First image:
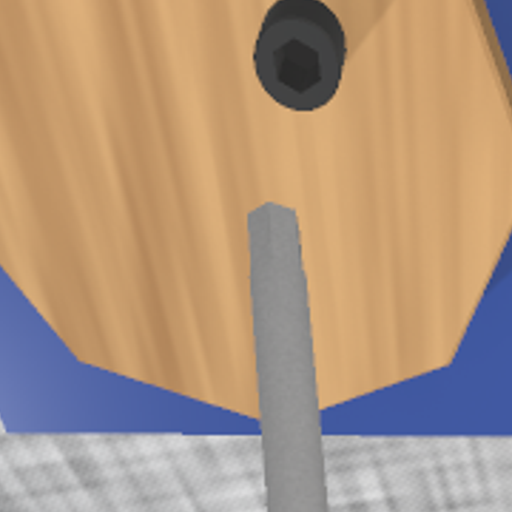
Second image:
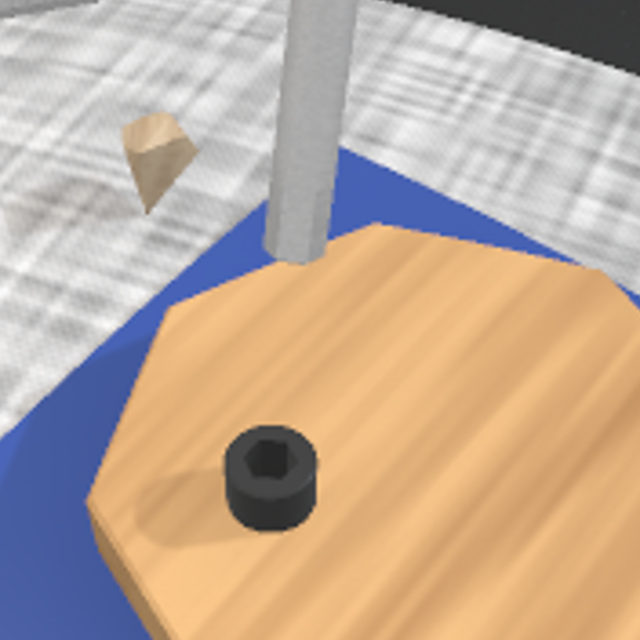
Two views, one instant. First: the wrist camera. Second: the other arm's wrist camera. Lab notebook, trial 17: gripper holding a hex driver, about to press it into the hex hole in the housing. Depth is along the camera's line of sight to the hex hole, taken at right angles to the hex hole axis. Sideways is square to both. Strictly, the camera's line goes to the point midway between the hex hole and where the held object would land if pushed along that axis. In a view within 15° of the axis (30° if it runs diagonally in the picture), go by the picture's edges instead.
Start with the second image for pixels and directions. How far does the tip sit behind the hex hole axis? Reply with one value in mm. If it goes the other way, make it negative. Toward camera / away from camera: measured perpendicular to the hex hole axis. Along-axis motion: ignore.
4.6

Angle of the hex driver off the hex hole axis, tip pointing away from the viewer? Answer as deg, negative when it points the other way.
-21.4

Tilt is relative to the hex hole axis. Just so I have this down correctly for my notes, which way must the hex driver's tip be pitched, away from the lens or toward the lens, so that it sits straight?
Away

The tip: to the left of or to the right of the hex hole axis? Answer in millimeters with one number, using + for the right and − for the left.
3.5

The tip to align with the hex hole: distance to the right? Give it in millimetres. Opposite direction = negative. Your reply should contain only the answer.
-3.5
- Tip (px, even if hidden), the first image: (273,219)
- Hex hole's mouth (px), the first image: (297,66)
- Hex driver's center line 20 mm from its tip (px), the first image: (283,339)
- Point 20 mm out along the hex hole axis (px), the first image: (281,121)
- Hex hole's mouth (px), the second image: (270,459)
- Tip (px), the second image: (293,254)
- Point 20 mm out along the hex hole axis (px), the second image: (268,371)
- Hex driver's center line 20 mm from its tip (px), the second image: (311,104)
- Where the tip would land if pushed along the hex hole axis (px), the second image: (293,434)
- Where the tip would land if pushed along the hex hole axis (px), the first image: (302,104)

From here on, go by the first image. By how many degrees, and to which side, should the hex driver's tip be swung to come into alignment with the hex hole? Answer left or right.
15.1 degrees, right

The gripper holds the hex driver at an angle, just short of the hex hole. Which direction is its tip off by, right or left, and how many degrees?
Left, 15.1 degrees
